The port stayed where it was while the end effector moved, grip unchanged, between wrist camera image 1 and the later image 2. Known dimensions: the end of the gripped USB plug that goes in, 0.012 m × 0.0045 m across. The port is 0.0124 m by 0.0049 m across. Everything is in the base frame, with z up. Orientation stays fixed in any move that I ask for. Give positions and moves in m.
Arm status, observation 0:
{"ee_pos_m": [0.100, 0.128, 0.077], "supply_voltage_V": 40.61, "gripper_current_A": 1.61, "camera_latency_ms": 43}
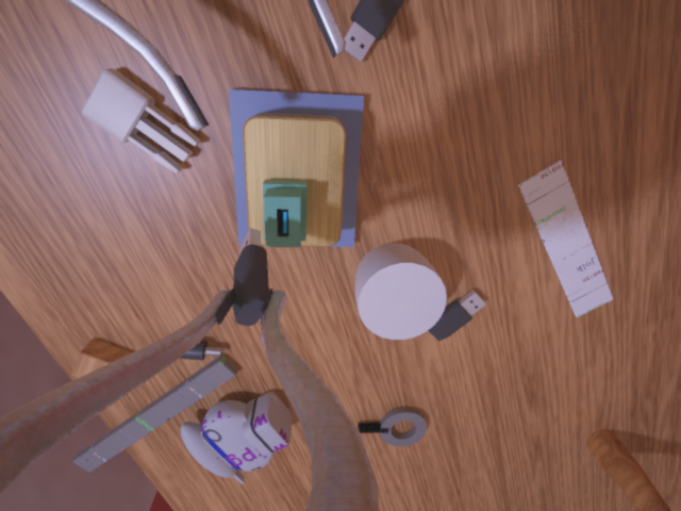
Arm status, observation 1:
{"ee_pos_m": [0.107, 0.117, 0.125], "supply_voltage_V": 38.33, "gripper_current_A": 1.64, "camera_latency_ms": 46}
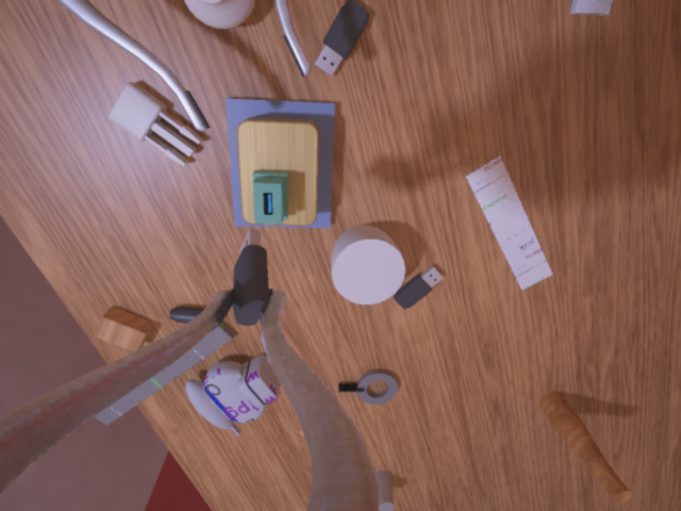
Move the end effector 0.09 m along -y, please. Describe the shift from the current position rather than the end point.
[0.000, -0.090, 0.000]
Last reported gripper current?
1.64 A
